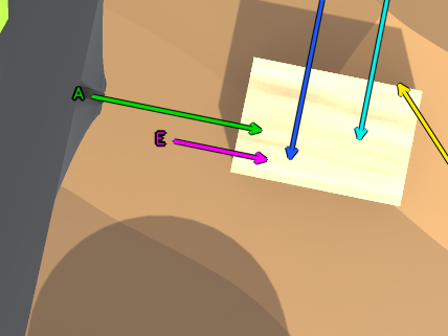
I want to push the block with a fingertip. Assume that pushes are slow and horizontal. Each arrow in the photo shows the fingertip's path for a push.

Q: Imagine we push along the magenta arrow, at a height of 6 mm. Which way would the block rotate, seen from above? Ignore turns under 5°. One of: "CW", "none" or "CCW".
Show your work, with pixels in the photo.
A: The push goes from [174, 141] to [265, 159].
In the photo, it goes mostly right.
The center of mass is at [326, 132].
The push's line passes below the center of mass.
Pushing right, below the center of mass, turns it counterclockwise.
Answer: CCW
